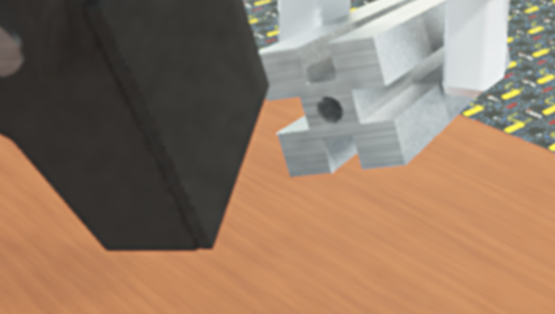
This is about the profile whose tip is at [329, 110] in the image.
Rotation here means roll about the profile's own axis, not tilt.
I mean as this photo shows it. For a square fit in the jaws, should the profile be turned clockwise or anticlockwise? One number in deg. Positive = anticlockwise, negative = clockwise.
-15

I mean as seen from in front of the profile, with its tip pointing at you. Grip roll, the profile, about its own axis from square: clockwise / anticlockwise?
anticlockwise
